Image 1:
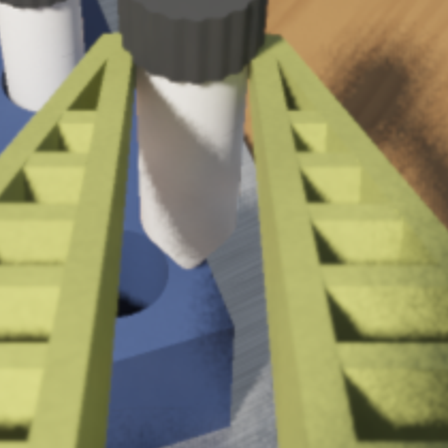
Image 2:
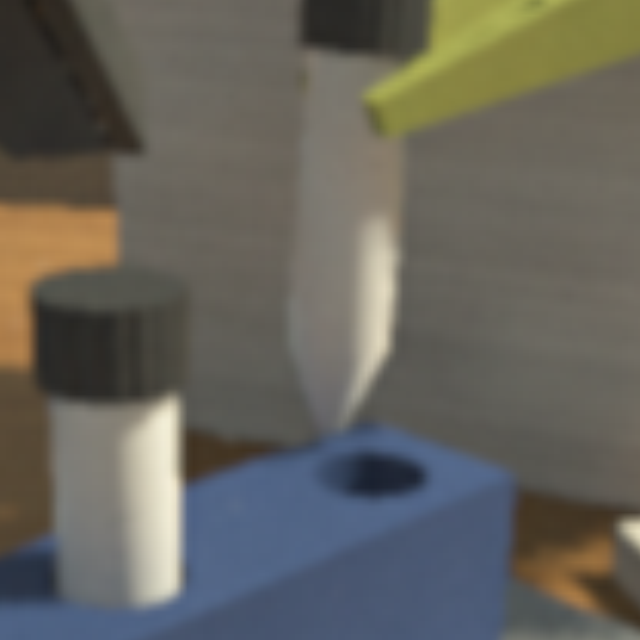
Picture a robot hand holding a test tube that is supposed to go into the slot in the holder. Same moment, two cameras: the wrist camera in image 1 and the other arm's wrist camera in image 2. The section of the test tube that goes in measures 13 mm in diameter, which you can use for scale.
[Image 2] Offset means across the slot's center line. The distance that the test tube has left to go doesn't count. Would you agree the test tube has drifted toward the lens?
No

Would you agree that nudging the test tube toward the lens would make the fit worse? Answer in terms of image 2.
No

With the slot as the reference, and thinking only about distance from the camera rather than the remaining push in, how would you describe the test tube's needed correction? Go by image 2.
Closer to the camera

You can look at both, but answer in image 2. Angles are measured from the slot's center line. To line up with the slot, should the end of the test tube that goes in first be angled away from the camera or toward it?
away

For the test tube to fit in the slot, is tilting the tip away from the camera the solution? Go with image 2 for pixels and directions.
Yes

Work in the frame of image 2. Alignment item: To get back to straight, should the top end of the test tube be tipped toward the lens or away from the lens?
The top end should be tipped 2.6° toward the lens.

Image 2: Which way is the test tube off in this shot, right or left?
It's off to the left.

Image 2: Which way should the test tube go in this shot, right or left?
It should go right.

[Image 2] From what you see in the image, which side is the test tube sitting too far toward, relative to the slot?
The left

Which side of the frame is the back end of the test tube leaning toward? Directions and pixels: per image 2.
Right

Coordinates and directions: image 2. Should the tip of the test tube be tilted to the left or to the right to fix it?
The tip should be tilted to the right.
